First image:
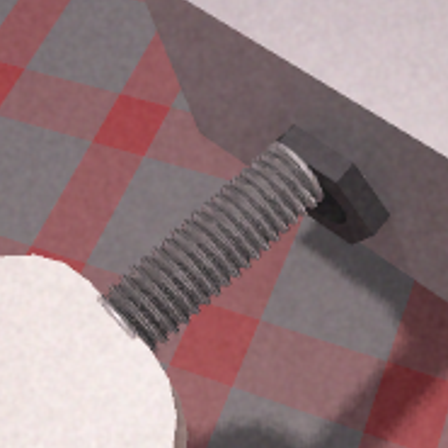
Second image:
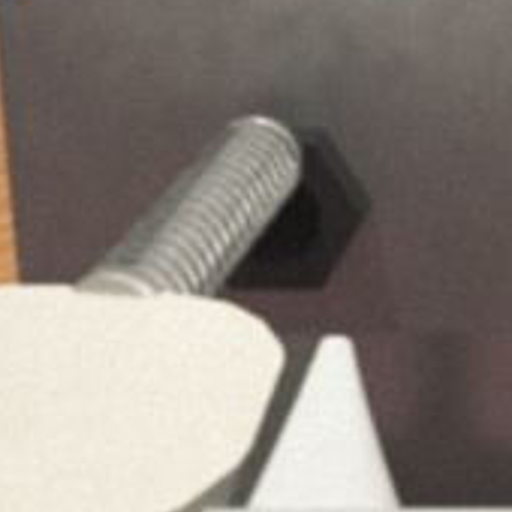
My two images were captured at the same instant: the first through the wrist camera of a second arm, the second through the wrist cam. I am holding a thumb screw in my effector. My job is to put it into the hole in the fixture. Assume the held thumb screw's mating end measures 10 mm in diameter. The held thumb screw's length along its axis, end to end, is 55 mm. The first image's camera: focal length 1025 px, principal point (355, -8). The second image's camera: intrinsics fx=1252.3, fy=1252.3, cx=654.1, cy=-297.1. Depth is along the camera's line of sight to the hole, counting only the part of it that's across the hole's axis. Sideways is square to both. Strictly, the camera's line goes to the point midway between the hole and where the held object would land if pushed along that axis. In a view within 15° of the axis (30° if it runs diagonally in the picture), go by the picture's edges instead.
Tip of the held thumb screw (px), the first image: (298, 170)
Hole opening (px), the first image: (315, 196)
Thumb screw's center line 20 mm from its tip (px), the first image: (177, 279)
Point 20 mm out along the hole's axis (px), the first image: (214, 314)
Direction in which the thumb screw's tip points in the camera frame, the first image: [0.70, -0.58, 0.42]
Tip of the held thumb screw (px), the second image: (259, 158)
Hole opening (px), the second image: (272, 218)
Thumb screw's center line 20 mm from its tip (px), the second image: (165, 269)
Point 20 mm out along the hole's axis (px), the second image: (207, 343)
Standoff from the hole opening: 1.0 mm
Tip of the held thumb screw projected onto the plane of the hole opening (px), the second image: (262, 153)
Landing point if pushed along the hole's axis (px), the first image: (303, 164)
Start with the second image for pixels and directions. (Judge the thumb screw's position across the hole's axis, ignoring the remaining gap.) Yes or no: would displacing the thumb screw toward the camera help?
No
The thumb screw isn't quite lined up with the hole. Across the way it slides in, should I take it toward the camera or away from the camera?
away
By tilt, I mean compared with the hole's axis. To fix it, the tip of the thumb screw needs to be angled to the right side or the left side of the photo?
It needs to be angled to the left side.
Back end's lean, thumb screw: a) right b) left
b
